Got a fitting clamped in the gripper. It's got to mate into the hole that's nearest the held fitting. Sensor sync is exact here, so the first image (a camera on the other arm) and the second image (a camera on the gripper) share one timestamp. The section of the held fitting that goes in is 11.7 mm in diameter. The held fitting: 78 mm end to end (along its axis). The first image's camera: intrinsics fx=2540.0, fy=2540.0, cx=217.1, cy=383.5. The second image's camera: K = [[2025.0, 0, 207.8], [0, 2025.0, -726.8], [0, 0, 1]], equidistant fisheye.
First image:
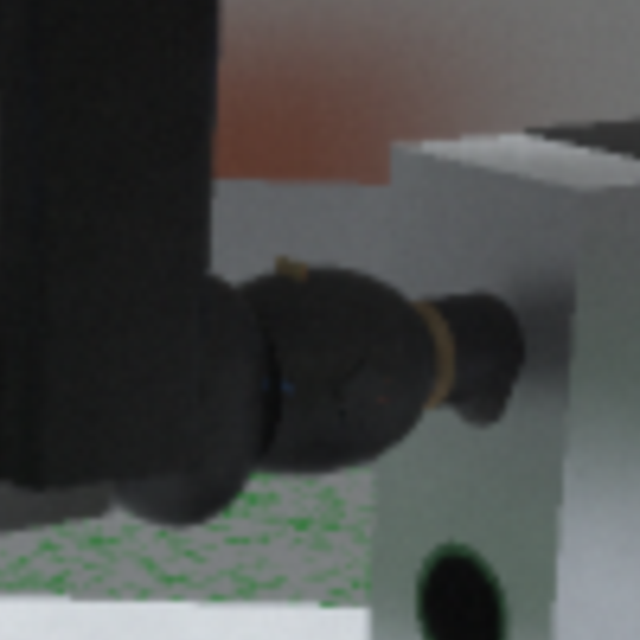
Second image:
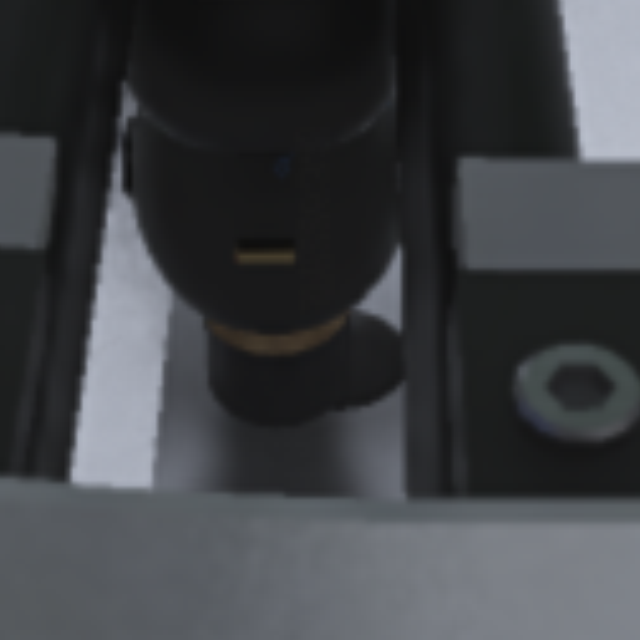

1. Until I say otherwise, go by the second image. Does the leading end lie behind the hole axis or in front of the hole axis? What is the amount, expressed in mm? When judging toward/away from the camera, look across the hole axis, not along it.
4.4 mm in front

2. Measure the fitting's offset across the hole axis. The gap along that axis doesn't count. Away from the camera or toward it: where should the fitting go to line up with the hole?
Away from it
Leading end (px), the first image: (489, 344)
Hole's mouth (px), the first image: (475, 373)
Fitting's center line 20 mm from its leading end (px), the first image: (342, 366)
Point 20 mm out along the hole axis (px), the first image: (331, 395)
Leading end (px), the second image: (278, 378)
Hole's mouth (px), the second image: (339, 358)
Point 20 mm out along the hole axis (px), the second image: (338, 196)
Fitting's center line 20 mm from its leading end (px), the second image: (272, 213)
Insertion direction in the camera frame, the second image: [0.04, 0.95, 0.31]
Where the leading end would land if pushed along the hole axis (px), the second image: (279, 398)
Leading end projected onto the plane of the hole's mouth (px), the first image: (508, 342)
